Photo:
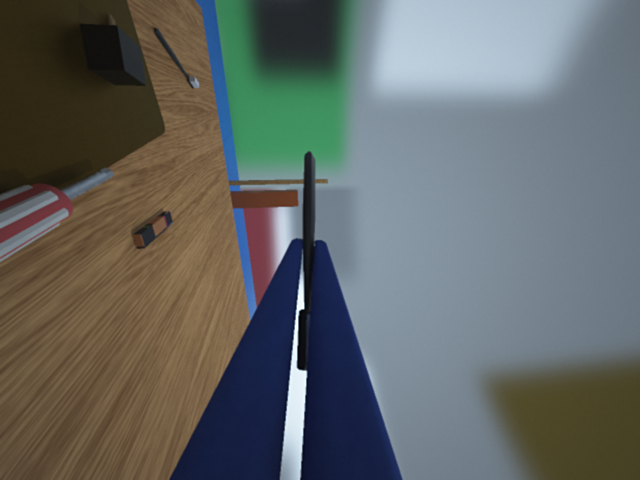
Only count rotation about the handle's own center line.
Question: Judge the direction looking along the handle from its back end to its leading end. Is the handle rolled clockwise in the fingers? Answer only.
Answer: no
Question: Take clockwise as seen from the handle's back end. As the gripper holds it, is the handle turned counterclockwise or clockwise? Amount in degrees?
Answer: 29° counterclockwise
